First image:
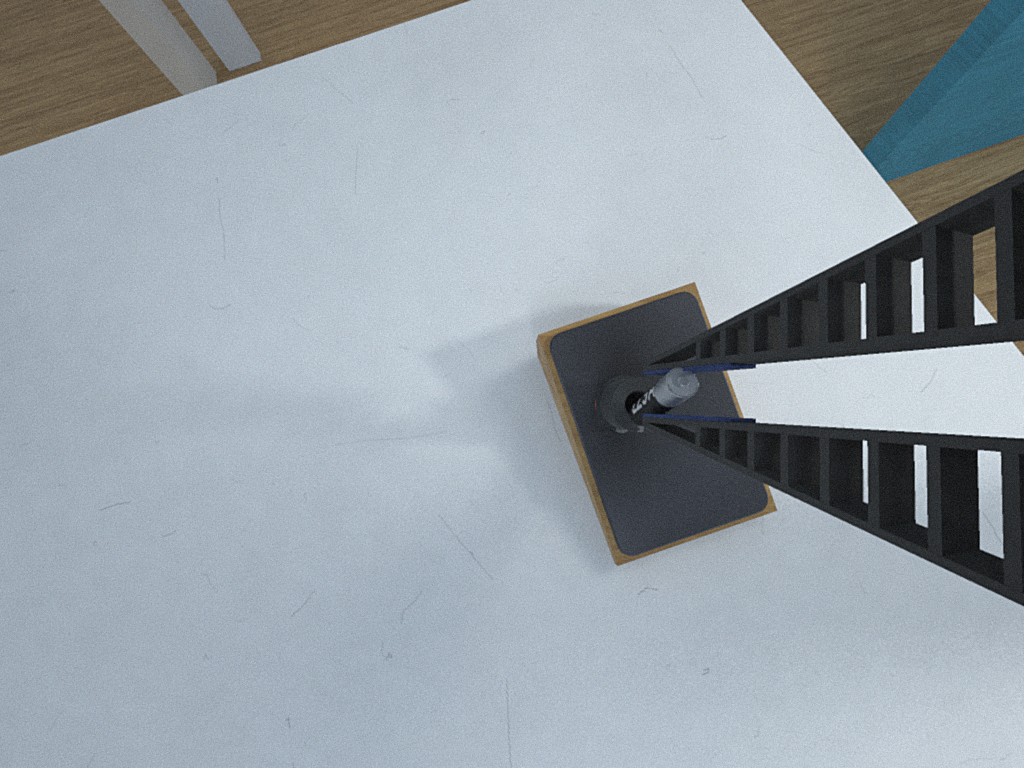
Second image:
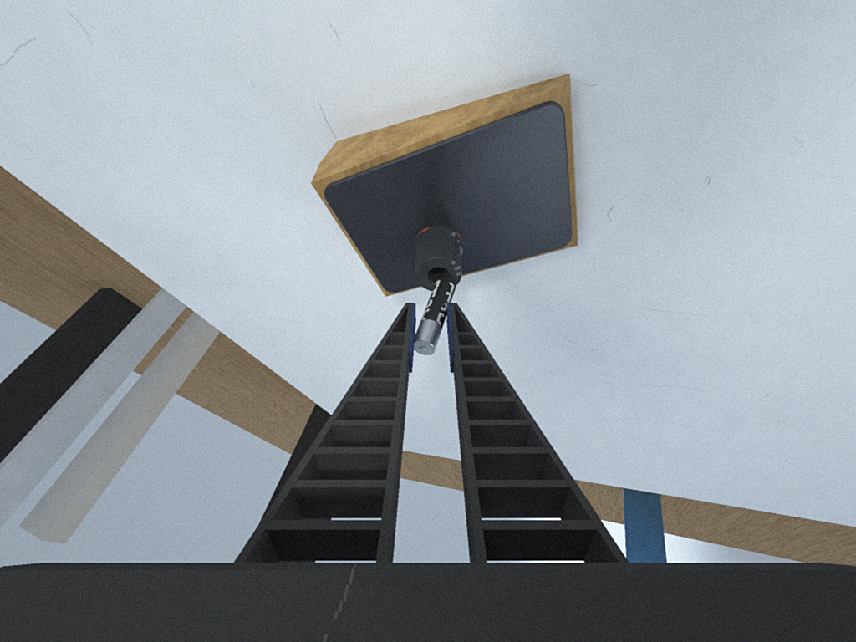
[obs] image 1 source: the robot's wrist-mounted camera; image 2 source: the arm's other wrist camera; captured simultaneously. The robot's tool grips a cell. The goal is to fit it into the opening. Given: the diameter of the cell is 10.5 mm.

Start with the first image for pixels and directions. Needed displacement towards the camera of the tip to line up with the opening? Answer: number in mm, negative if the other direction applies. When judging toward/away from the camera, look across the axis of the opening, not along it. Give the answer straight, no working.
0.5
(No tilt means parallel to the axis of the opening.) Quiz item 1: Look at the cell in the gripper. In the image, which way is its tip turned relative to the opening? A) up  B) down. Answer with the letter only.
B
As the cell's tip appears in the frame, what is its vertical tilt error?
Tip tilted down
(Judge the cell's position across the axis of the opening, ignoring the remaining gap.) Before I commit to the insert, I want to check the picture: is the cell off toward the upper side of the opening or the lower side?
It's off toward the lower side in the picture.
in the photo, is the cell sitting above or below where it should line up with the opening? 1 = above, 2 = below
2
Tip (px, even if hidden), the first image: (641, 414)
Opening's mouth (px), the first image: (637, 404)
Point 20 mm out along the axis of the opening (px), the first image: (653, 404)
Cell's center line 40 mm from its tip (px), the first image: (677, 385)
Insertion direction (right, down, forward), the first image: [0.00, 0.04, 1.00]
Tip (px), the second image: (447, 280)
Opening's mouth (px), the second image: (438, 275)
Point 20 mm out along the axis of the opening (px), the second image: (439, 304)
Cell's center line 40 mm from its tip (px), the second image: (425, 341)
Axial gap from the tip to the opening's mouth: 4.2 mm
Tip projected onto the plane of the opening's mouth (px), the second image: (446, 275)
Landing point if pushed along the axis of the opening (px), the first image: (638, 414)
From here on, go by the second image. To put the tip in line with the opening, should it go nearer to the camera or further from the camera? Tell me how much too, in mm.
Further, 0.1 mm
